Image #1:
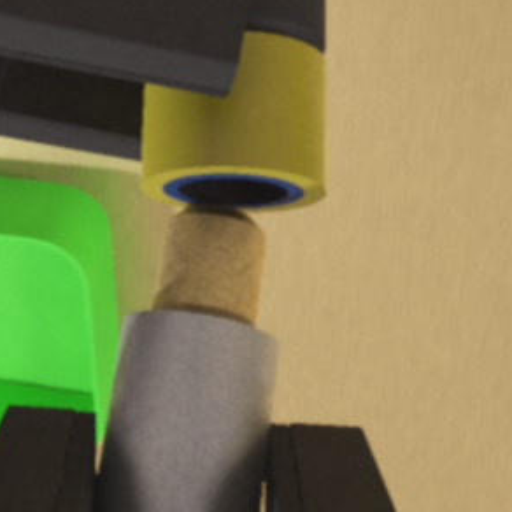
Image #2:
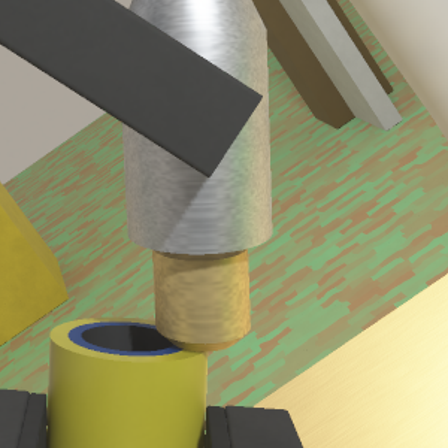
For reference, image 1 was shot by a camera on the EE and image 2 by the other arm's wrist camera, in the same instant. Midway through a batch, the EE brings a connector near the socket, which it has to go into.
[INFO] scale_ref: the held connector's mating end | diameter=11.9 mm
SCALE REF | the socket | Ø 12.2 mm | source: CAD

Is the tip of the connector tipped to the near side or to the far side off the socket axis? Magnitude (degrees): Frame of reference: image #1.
far side, 5 degrees
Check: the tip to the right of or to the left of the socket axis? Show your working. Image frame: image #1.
Tip at (218, 216), socket at (232, 191)
Gap along the axis ≈ 0.8 mm
Pushed straight in, it lands at (218, 210)
Its miss has a component of 13.9 px left
Scale that way ≈ 8.84 px/mm
Offset = 13.9 / 8.84 = 1.6 mm
Answer: left
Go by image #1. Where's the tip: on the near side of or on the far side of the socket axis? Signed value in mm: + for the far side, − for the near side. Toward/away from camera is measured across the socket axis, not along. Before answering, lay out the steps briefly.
Image #1: tip at (218, 216), socket at (232, 191)
Image #2: tip at (203, 338), socket at (128, 338)
Let g be the gap along the axis, d the offset away from image #1's camera, and s the offset to the right in image #1
s ≈ -1.6 mm
In image #1 it looks 3.0 mm out along the axis: 0.97 g + 0.25 d = 3.0
In image #2 it looks 9.4 mm across the axis (right is positive): 1.0 d - 0.1 s = 9.4
Solving: g = 0.7 mm, d = 9.2 mm
Answer: +9.2
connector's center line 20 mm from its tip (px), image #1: (193, 386)
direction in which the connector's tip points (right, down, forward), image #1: [0.19, -0.90, 0.39]
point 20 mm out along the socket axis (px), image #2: (134, 183)
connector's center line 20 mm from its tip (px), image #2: (197, 185)
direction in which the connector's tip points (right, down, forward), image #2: [0.06, 0.99, 0.15]
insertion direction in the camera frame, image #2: [-0.03, 1.00, 0.04]
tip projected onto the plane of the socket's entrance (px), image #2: (203, 344)
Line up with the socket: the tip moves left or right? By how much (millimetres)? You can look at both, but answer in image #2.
left, 9.5 mm
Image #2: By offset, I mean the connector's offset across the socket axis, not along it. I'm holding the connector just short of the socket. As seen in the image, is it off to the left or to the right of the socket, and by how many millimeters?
To the right, 9.5 mm
